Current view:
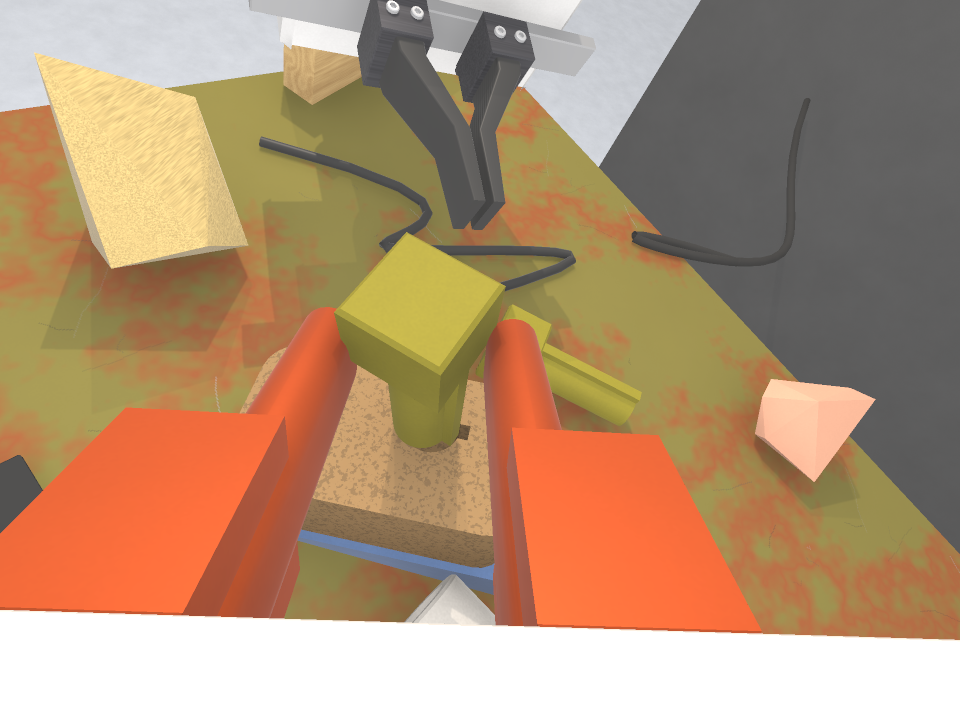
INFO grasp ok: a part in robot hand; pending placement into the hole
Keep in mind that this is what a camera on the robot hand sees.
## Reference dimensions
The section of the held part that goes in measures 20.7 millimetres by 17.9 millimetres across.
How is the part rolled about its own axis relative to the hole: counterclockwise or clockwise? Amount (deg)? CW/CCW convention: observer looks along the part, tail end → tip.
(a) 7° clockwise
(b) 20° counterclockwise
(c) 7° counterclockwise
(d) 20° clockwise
d
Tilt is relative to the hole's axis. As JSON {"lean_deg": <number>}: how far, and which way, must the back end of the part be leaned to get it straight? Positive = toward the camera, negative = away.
{"lean_deg": -6}
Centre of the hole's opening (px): (431, 425)
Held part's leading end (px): (422, 420)
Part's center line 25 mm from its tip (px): (422, 386)
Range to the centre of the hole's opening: 17.6 cm
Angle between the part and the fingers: 56°
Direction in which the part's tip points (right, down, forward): [-0.09, 0.46, 0.88]
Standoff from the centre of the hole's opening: 2.6 mm
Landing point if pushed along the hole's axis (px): (422, 424)
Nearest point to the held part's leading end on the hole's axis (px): (431, 421)
